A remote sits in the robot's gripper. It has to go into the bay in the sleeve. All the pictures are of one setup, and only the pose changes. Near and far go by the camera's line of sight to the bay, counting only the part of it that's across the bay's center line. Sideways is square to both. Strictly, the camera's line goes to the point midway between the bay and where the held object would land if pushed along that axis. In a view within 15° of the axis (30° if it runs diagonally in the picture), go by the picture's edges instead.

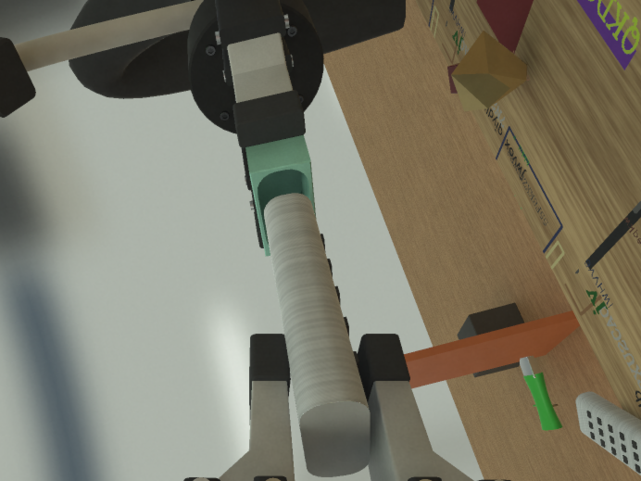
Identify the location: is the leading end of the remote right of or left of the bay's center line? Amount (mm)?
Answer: 0 mm
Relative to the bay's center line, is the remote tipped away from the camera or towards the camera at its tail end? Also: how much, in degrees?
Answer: towards, 2.9 degrees
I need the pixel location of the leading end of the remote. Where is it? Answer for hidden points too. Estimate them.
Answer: [291, 236]
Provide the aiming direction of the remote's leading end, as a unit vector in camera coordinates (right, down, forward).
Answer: [-0.04, -0.72, 0.69]

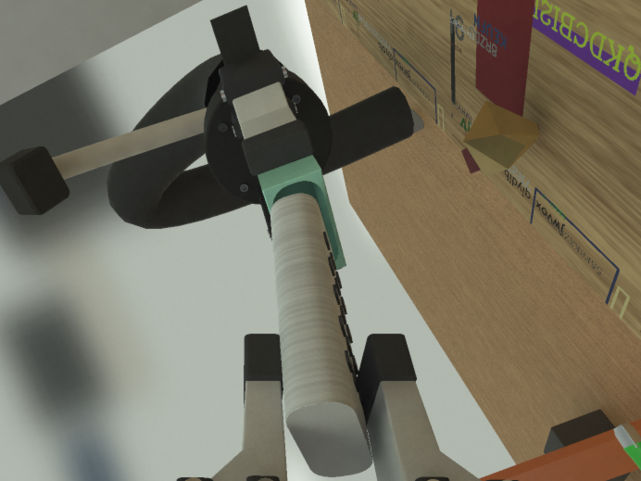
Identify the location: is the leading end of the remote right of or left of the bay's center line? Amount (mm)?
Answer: left, 2 mm
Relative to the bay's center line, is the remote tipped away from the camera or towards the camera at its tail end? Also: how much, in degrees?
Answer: away, 10.4 degrees
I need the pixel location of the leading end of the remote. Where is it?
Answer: [302, 235]
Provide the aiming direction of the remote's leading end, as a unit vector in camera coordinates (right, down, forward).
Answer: [0.02, -0.72, 0.69]

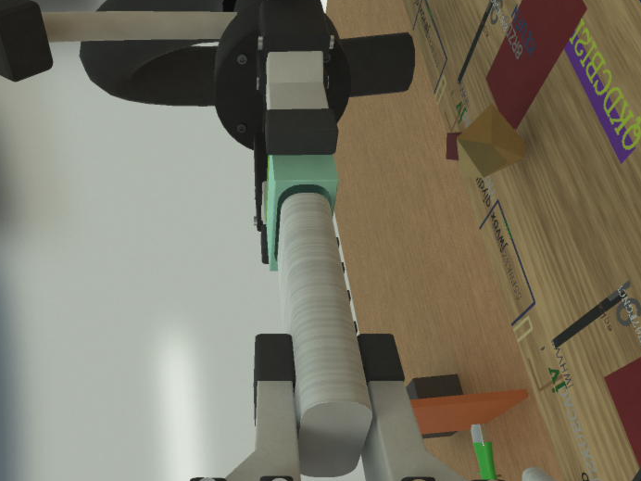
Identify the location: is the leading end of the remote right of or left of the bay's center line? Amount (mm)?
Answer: 0 mm
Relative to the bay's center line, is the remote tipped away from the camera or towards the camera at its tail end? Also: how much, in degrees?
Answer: 0.0 degrees
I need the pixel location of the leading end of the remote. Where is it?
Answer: [302, 235]
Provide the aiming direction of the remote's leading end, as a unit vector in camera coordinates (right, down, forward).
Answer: [0.02, -0.72, 0.69]

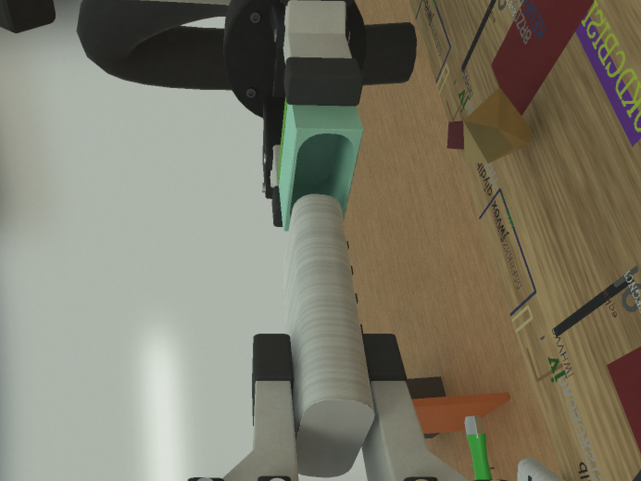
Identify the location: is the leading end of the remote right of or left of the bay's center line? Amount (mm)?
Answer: left, 6 mm
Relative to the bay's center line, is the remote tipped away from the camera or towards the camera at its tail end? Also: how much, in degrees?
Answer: towards, 1.3 degrees
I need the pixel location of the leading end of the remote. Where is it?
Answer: [310, 237]
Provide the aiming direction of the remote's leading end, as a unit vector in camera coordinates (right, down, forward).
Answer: [0.07, -0.71, 0.70]

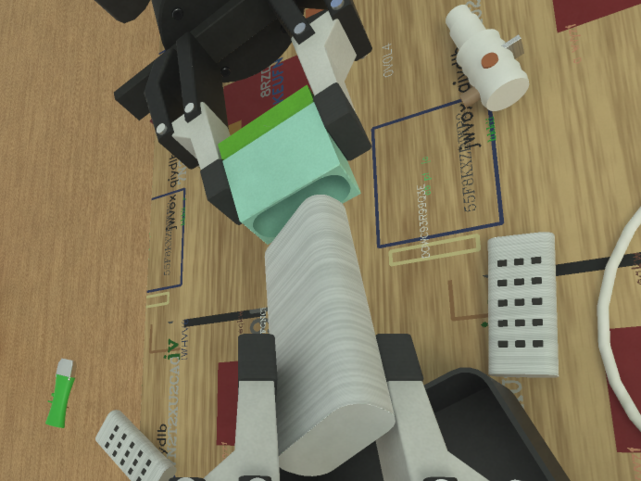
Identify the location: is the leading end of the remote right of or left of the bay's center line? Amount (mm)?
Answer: left, 2 mm
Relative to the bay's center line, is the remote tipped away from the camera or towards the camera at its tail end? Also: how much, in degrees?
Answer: towards, 19.3 degrees
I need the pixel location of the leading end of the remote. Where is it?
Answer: [303, 235]
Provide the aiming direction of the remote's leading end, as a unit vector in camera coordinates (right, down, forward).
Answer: [0.02, -0.72, 0.69]

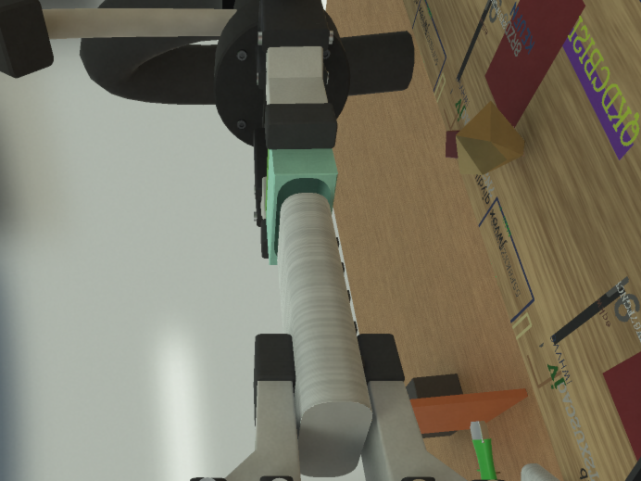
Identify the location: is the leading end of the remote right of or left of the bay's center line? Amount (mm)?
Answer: 0 mm
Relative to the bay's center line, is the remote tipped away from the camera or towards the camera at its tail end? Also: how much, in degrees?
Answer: 0.0 degrees
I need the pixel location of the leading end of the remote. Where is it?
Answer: [302, 235]
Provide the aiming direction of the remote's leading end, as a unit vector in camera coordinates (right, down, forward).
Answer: [0.02, -0.72, 0.69]

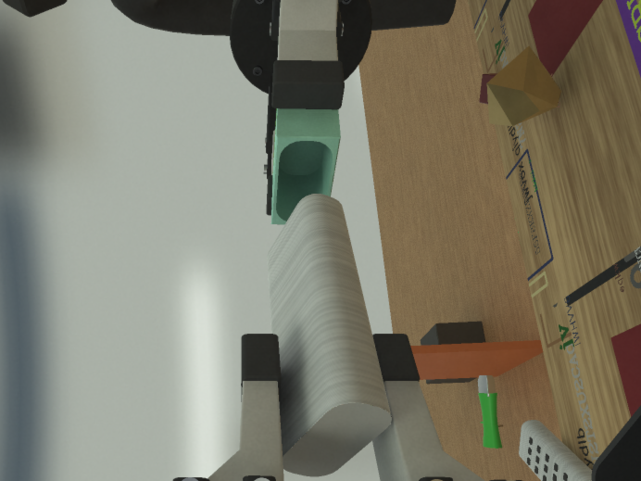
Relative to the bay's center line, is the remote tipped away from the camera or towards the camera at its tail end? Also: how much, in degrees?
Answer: towards, 6.3 degrees
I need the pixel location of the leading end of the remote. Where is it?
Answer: [303, 235]
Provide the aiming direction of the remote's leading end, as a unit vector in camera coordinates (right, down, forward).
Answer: [0.02, -0.72, 0.69]
